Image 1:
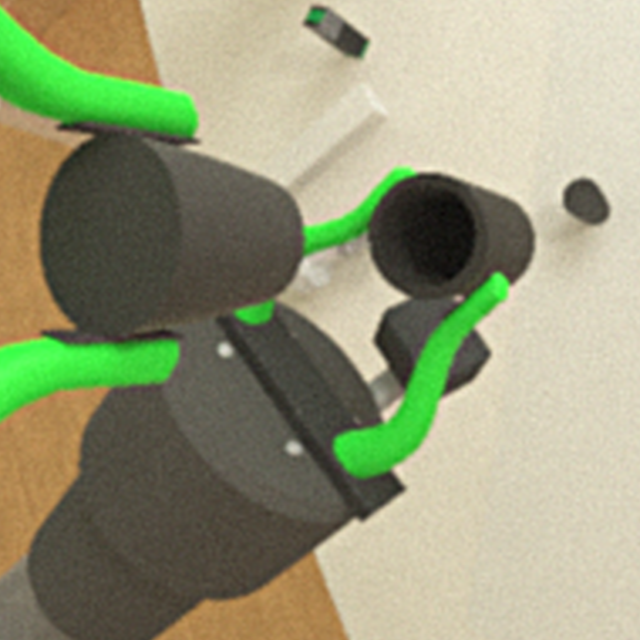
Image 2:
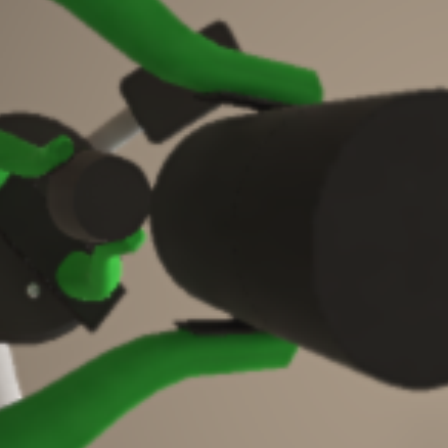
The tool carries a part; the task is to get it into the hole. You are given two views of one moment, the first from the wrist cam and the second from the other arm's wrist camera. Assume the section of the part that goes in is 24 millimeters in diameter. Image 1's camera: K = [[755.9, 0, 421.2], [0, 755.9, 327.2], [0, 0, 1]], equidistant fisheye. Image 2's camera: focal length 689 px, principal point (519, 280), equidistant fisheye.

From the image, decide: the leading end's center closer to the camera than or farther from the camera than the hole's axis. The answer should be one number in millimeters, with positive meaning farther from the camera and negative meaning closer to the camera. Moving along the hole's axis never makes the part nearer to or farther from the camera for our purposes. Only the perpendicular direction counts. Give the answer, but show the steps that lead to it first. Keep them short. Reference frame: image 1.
Image 1: leading end at (249, 240), hole at (425, 235)
Image 2: leading end at (113, 199), hole at (238, 212)
Let g be the gap along the axis, d the offset away from image 1's camera, and s the offset downward in image 1
s ≈ 3.6 mm
In image 1 it looks 27.6 mm out along the axis: 0.35 g + 0.94 d - 0.03 s = 27.6
In image 2 it looks 0.8 mm across the axis (down is positive): 0.75 d - 0.66 s = 0.8
Solving: g = 67.8 mm, d = 4.2 mm
Final answer: 4.2
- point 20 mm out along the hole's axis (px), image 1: (392, 231)
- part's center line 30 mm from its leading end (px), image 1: (118, 235)
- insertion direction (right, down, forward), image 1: [0.36, -0.07, 0.93]
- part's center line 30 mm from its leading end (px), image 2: (90, 195)
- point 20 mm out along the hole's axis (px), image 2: (197, 207)
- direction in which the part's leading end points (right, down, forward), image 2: [0.73, 0.13, -0.67]
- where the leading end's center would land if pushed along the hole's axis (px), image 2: (207, 213)
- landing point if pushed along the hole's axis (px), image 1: (408, 249)
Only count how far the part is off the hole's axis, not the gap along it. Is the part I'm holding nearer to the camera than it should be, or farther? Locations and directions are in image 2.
It's nearer than it should be.
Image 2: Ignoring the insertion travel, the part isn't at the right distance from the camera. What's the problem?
It's too close to the camera.
